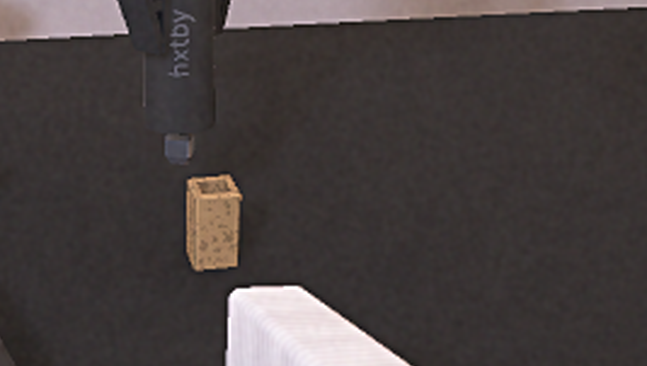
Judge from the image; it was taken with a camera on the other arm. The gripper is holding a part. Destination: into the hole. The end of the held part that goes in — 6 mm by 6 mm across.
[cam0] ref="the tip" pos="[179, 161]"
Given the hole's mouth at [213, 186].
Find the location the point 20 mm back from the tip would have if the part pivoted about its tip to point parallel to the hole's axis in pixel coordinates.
[180, 77]
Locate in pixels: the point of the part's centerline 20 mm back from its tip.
[178, 75]
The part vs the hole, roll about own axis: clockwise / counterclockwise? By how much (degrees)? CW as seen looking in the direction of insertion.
Unclear from this view: probably between 49° clockwise and 6° clockwise. I'd look again from closer, or from another side.
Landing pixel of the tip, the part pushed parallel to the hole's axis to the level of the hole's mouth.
[179, 163]
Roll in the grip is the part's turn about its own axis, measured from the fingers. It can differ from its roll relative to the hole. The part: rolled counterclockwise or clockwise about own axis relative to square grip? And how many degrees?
Hard to tell from this view: somewhere between 6° counterclockwise and 49° counterclockwise. A closer look or another angle would help.
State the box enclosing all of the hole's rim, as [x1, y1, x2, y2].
[196, 178, 231, 193]
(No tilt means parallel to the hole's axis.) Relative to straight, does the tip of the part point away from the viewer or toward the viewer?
toward
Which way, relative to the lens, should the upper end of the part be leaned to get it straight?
Toward the lens
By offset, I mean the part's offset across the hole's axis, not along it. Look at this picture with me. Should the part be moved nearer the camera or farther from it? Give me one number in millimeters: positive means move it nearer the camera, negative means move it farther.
+11.4 mm
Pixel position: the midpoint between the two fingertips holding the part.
[179, 41]
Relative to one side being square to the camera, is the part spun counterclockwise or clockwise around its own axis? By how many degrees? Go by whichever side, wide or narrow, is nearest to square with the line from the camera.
Unclear from this view: probably between 37° clockwise and 6° counterclockwise. I'd look again from closer, or from another side.
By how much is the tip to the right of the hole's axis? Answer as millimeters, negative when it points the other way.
-7.6
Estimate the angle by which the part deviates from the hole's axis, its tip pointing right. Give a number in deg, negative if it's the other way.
1
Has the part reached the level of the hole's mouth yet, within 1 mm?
yes
